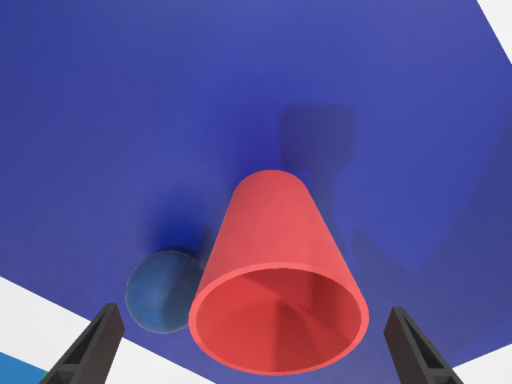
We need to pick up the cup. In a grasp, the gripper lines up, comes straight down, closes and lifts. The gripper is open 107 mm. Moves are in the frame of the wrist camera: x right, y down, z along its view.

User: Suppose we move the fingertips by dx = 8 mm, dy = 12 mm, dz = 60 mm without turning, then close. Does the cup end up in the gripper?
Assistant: Yes

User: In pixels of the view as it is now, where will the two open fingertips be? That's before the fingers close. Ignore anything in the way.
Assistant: [178, 296] and [359, 298]

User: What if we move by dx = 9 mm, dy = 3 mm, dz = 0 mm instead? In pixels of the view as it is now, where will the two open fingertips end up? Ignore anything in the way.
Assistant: [143, 323] and [410, 326]

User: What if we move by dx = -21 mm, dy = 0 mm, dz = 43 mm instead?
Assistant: [115, 284] and [314, 287]
